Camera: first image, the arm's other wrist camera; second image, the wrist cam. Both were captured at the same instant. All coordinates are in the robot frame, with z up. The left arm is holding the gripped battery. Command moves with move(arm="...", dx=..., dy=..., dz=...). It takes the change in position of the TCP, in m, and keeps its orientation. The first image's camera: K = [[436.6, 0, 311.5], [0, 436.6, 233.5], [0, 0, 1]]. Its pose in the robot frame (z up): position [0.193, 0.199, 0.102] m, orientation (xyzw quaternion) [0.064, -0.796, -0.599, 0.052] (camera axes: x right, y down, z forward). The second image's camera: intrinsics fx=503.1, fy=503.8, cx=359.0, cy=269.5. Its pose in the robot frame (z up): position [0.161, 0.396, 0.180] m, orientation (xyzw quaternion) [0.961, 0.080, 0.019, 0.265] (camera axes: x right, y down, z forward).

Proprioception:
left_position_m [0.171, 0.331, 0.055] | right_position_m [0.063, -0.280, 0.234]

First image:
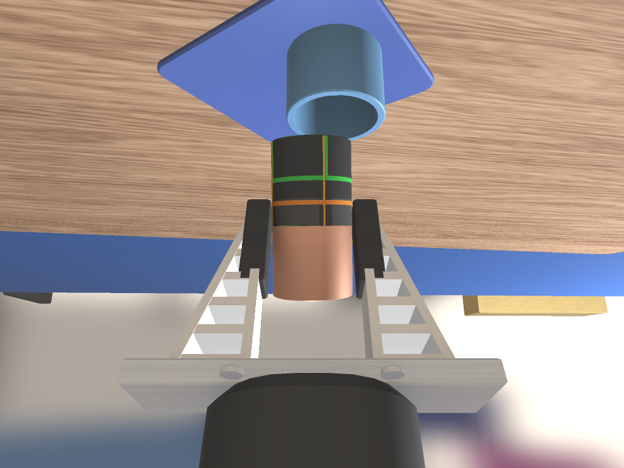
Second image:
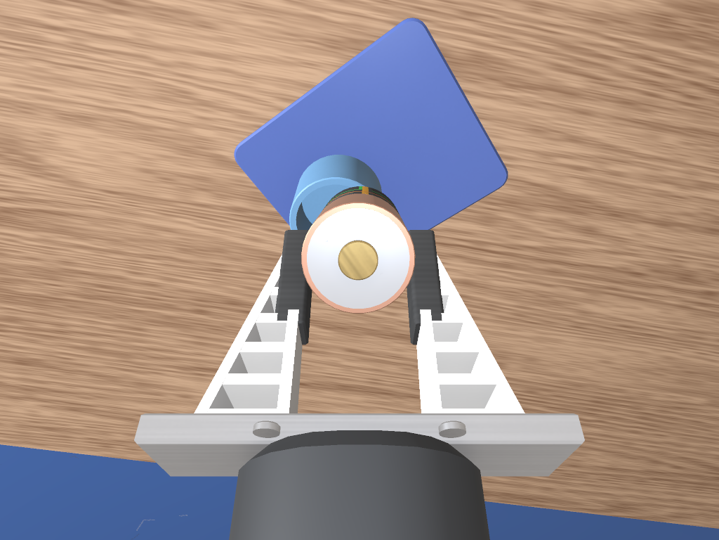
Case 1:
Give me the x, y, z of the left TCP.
[0.171, 0.331, 0.055]
